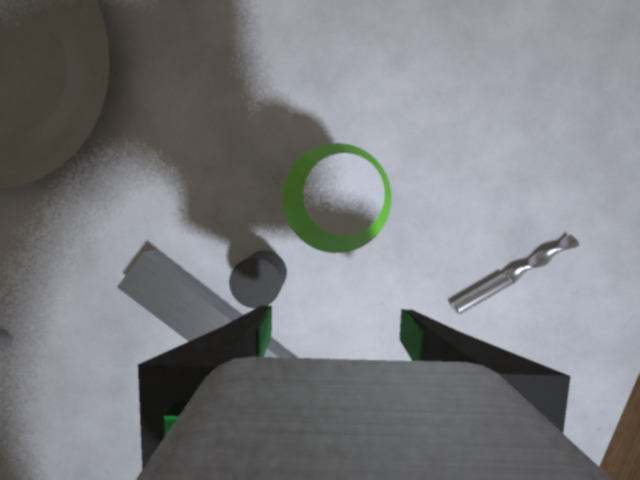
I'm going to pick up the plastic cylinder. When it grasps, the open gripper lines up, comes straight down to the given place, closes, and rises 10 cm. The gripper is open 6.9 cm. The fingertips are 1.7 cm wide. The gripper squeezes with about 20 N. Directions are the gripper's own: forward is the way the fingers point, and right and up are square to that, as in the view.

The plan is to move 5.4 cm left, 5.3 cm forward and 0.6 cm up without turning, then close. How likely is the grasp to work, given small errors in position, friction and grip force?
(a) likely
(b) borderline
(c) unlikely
b

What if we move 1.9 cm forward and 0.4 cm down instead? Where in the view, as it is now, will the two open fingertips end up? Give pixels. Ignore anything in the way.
(277, 314) and (390, 317)

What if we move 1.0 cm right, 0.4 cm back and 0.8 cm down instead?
(289, 338) and (419, 342)

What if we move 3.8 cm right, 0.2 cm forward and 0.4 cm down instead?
(342, 327) and (468, 331)

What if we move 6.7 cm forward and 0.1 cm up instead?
(286, 285) and (375, 288)
